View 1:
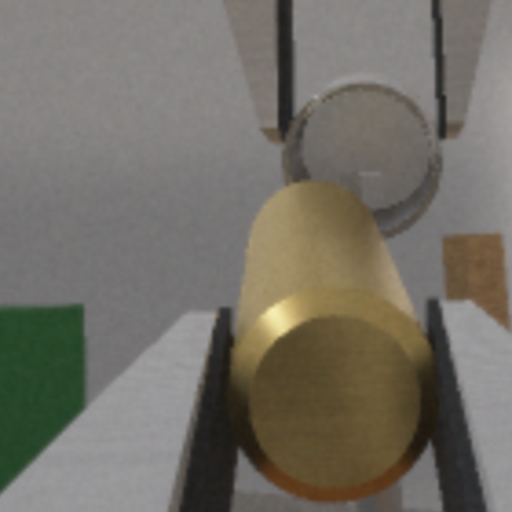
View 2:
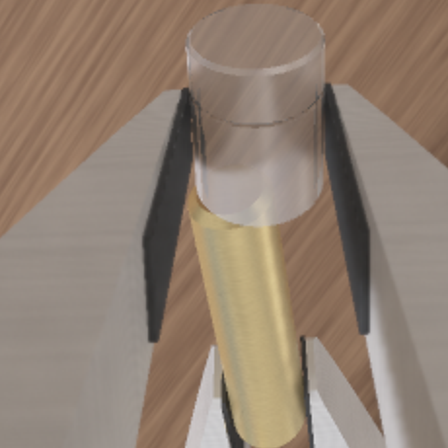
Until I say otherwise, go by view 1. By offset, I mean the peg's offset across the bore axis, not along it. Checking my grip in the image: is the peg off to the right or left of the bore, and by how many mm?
Left, 6.4 mm

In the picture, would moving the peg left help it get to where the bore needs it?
No

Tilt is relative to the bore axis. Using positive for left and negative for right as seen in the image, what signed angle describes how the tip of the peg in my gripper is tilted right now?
6°

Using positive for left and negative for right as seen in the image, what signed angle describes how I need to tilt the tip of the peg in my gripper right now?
-6°

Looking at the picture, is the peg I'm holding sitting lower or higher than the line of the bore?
lower

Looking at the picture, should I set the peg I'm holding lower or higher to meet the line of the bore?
higher
